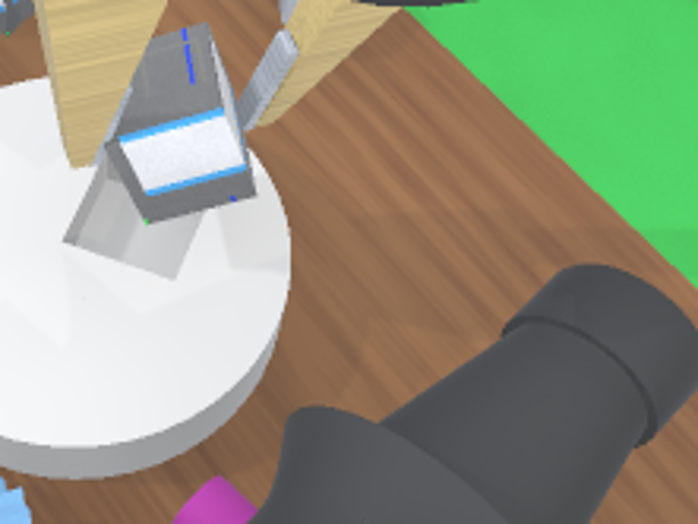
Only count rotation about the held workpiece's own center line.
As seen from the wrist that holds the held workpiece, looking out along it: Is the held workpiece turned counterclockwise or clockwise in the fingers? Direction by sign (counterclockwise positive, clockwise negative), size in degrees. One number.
-17
